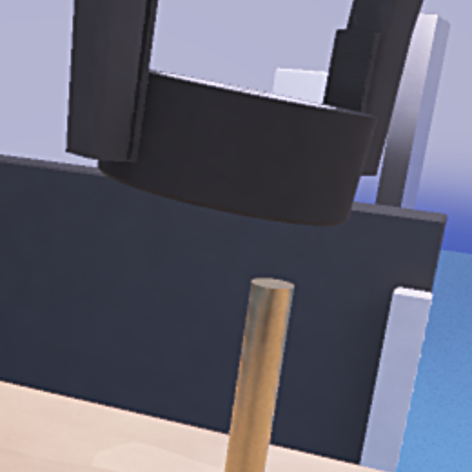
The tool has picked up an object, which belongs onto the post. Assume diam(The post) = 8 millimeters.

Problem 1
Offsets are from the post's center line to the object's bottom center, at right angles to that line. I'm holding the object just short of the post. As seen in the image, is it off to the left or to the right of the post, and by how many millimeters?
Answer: To the left, 13 mm

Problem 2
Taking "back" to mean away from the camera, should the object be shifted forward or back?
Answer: forward

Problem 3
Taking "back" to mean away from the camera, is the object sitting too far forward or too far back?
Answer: too far back

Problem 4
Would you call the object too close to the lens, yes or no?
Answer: No

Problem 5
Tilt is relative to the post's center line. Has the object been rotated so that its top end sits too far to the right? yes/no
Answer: yes

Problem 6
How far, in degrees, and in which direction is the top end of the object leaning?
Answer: 6° to the right

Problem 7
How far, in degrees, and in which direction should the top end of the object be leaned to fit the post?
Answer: 6° to the left
